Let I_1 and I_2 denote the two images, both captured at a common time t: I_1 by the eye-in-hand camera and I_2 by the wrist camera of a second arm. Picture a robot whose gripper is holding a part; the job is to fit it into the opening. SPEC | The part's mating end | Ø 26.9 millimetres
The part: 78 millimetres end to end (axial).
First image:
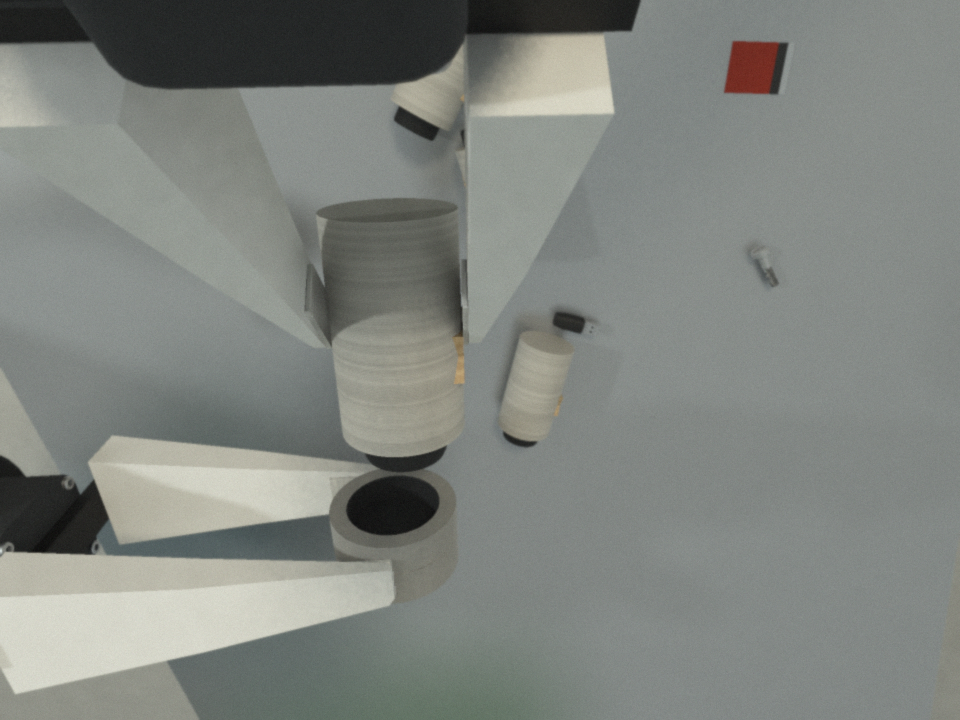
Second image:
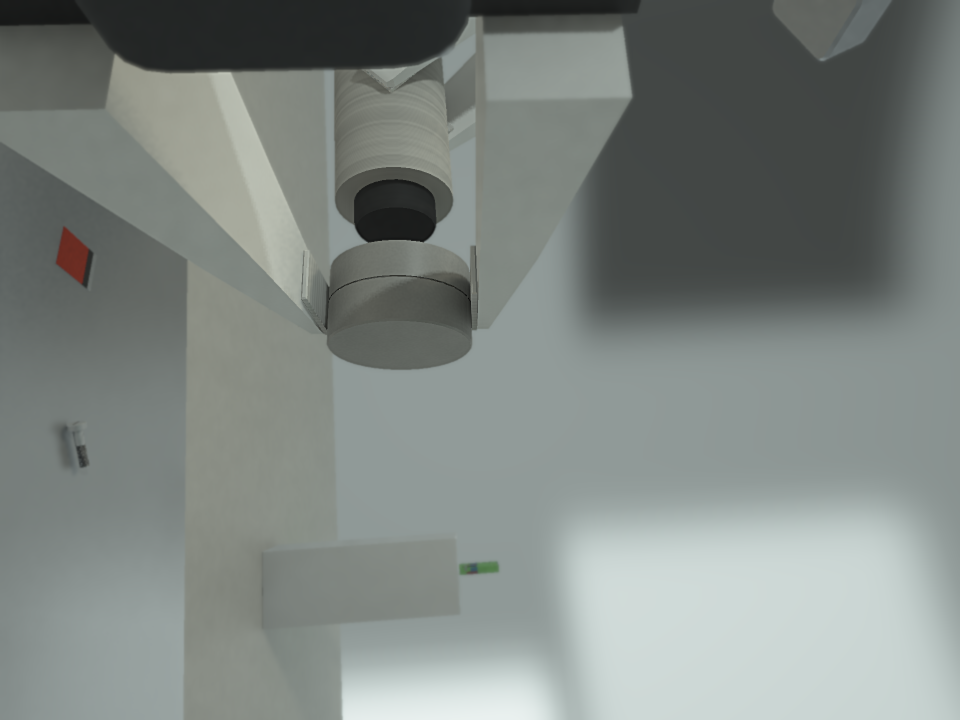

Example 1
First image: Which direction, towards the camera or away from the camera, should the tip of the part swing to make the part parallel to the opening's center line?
away
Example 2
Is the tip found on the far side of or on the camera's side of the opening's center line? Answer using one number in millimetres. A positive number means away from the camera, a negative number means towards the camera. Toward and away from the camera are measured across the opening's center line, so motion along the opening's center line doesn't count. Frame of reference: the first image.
2
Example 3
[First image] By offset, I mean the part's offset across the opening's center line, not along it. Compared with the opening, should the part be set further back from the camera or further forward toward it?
Further forward
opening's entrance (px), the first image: (393, 503)
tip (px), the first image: (406, 450)
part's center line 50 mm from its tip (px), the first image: (395, 306)
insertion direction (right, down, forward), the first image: [0.02, 0.90, 0.44]
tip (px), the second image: (396, 229)
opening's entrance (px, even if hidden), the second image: (400, 275)
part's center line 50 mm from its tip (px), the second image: (390, 106)
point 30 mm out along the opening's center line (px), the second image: (401, 192)
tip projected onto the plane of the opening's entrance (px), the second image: (395, 283)
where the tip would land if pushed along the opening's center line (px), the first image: (410, 498)
